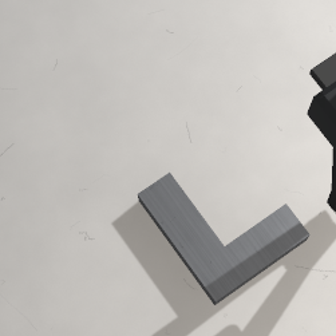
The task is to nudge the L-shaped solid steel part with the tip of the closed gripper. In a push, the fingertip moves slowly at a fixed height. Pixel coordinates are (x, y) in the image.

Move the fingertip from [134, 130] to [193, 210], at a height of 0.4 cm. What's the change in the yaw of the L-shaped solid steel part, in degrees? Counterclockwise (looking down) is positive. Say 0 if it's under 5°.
0
